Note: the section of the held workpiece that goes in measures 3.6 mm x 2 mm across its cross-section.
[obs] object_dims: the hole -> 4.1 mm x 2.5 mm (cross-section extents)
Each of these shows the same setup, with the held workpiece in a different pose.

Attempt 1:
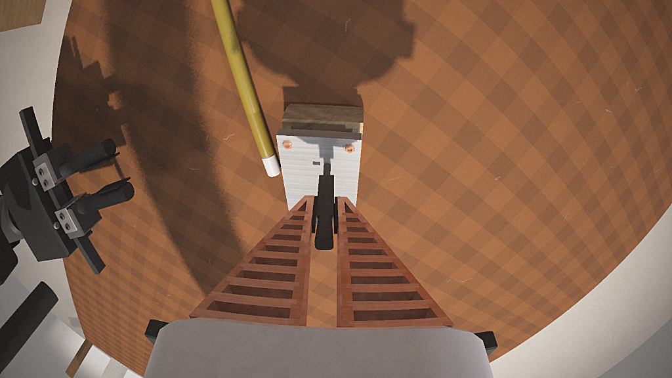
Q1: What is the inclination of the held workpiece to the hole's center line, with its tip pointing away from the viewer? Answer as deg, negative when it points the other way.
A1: 13

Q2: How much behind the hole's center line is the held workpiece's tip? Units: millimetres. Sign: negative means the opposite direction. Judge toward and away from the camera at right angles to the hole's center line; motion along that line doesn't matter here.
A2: -1.1

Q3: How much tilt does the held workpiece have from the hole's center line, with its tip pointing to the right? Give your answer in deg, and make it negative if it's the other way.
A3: -3
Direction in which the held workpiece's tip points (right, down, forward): [0.00, -0.57, 0.82]
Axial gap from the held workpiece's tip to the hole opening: 0.4 mm

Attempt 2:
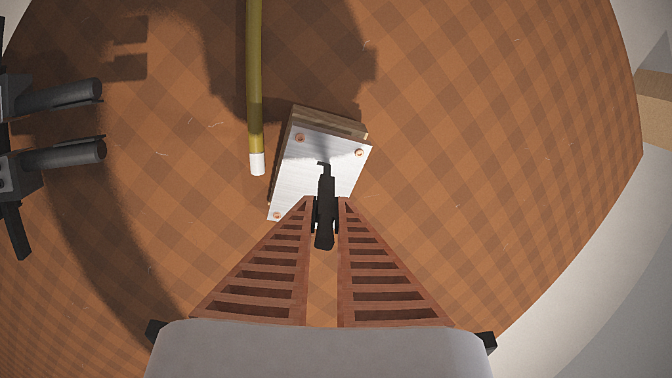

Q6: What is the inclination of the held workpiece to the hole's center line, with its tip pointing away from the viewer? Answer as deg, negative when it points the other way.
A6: 3

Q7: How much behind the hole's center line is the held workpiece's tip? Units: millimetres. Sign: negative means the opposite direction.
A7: 0.8

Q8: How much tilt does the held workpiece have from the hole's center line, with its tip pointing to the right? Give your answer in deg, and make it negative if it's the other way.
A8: 5
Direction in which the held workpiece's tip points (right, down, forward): [0.00, -0.57, 0.82]
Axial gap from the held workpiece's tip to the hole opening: 0.3 mm

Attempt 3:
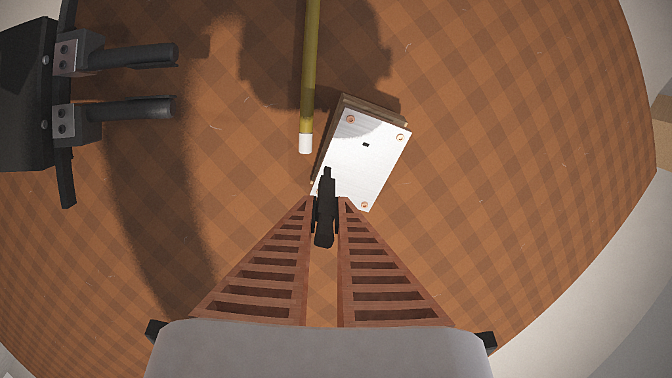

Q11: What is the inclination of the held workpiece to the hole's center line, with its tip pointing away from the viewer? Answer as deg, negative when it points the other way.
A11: 3

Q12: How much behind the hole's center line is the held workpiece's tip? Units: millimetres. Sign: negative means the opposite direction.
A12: 0.6
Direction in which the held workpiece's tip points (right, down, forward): [0.00, -0.53, 0.85]
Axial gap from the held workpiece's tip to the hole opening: 22.4 mm

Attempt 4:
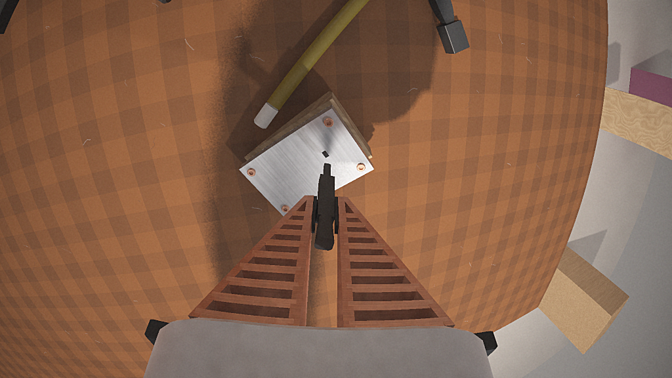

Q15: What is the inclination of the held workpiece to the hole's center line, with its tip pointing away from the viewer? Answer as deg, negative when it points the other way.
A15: 0

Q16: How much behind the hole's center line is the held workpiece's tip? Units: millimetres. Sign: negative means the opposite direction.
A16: 2.9

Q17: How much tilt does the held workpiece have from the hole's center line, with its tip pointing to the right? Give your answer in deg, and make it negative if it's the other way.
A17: 0
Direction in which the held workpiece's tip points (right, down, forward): [0.00, -0.57, 0.82]
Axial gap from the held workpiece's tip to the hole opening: 5.9 mm

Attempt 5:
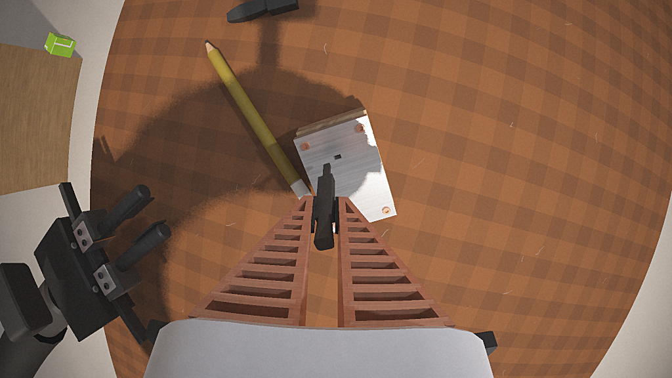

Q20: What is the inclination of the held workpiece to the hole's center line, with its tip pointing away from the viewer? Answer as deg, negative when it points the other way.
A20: -9

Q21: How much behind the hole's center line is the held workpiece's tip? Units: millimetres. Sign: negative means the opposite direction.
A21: 1.1

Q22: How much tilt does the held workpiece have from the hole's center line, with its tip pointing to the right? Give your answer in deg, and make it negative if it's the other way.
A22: -2
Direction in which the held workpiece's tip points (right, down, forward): [0.00, -0.57, 0.82]
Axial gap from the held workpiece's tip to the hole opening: 10.3 mm

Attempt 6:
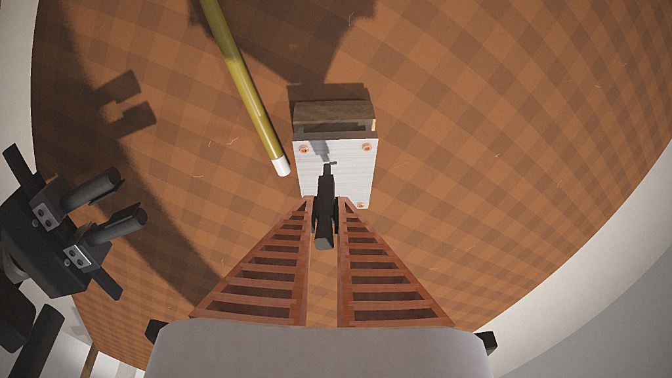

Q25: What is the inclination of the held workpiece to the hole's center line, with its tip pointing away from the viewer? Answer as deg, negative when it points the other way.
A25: 19

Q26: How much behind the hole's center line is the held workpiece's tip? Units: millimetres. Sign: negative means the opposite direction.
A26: -1.2

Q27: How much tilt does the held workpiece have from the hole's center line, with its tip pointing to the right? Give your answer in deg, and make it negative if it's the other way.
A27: 2
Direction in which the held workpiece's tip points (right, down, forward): [0.00, -0.57, 0.82]
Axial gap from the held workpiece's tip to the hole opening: 1.8 mm

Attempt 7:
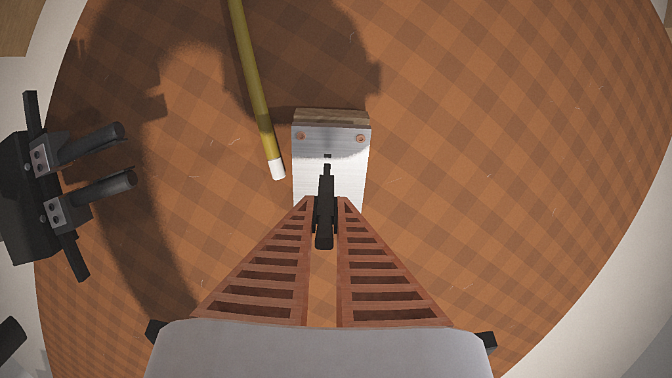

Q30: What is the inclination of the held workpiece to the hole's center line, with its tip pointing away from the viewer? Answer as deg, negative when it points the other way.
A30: 0

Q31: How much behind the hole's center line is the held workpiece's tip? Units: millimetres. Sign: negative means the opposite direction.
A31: 0.0

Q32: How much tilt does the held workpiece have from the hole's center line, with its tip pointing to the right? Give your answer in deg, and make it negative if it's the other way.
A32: 0
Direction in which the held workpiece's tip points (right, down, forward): [0.00, -0.57, 0.82]
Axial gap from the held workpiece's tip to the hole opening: 9.4 mm

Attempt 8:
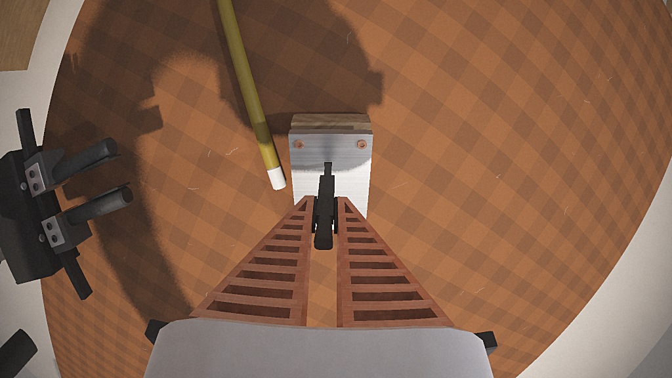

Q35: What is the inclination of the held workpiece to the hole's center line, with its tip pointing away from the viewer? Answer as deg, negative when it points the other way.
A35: 0

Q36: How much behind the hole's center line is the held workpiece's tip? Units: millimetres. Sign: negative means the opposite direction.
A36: 0.1

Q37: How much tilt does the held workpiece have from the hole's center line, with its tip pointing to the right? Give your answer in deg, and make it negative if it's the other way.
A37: 1
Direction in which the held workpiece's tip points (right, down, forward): [0.01, -0.57, 0.82]
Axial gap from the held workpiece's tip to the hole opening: 0.2 mm
